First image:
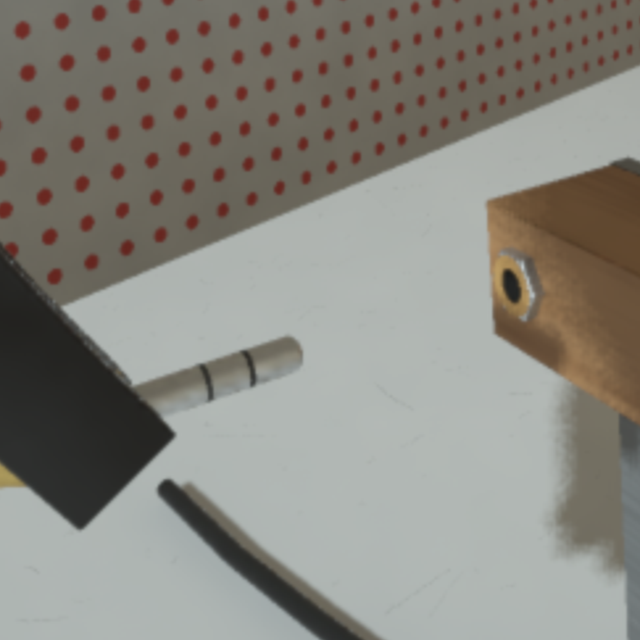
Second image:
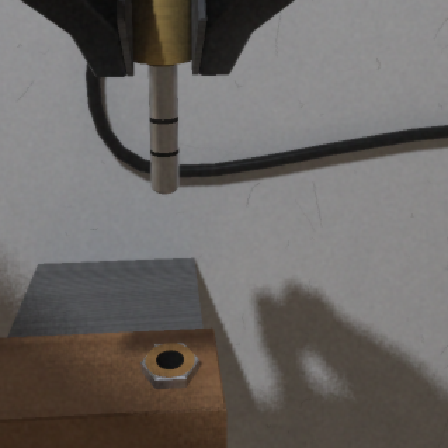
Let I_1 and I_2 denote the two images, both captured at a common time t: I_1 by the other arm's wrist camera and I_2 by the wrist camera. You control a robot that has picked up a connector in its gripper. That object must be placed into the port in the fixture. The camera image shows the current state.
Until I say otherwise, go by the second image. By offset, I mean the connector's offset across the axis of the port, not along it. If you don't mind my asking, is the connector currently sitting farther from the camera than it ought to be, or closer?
closer
